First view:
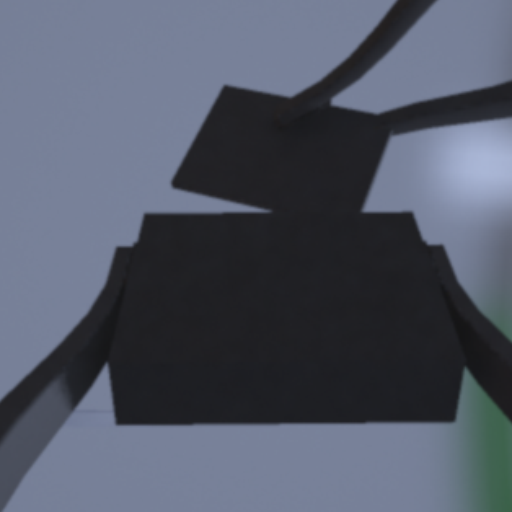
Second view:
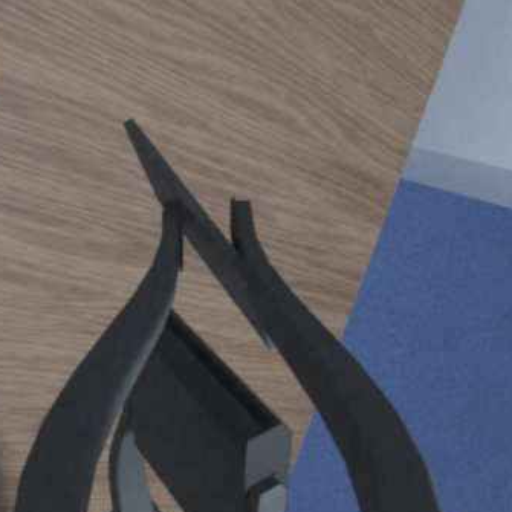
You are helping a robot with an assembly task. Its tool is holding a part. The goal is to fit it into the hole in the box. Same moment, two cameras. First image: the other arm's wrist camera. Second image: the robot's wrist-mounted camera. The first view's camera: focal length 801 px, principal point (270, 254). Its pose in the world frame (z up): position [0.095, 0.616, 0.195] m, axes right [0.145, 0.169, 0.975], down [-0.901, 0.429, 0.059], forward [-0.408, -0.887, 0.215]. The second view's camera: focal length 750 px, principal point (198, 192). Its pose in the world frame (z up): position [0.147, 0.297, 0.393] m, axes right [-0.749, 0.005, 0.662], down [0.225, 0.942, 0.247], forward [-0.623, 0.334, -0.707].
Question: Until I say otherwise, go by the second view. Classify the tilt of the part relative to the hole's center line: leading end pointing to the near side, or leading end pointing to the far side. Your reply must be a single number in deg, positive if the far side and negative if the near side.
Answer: 32

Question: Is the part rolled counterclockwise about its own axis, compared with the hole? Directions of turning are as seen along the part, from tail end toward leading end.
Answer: No

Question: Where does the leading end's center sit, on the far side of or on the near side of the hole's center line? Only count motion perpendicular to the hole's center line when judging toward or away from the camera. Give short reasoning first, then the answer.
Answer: The second view: leading end at (214, 268), hole at (209, 362)
The first view: leading end at (260, 206), hole at (280, 242)
Let g be the gap along the axis, d the offset away from the second view's camera, and s the offset to the right in the second view
s ≈ 1.6 mm
In the second view it looks 27.6 mm out along the axis: 0.73 g + 0.68 d = 27.6
In the first view it looks 11.3 mm out along the axis: 0.51 g - 0.43 d - 0.74 s = 11.3
Solving: g = 30.8 mm, d = 7.5 mm
Answer: Far side

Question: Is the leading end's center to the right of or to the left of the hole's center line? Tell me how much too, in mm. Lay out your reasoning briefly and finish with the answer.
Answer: Leading end at (214, 268), hole at (209, 362)
Gap along the axis ≈ 30.7 mm
Pushed straight in, it lands at (214, 346)
Its miss has a component of 5.0 px right
Scale that way ≈ 3.18 px/mm
Offset = 5.0 / 3.18 = 1.6 mm
Answer: 1.6 mm right

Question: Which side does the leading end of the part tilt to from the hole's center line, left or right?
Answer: Right

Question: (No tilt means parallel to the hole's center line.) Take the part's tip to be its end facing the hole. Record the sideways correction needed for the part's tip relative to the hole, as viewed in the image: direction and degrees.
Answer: Left, 8°

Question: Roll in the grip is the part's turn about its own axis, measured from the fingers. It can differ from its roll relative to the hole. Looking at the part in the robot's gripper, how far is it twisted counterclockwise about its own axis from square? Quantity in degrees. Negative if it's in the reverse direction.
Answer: 32

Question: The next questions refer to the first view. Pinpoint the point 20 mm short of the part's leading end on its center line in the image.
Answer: (282, 158)

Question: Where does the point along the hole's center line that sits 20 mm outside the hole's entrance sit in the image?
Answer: (278, 207)

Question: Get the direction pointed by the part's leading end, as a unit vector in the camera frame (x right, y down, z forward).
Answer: [-0.35, 0.79, -0.50]

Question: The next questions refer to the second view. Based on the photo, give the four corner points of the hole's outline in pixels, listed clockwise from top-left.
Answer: (154, 312), (164, 308), (274, 423), (263, 429)

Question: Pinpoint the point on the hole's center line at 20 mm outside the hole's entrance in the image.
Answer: (209, 312)

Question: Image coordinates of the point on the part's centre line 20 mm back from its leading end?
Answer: (204, 240)

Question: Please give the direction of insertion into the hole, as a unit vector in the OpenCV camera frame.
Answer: [0.01, 0.87, 0.50]

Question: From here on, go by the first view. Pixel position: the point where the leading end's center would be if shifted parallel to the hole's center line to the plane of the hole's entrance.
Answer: (261, 259)
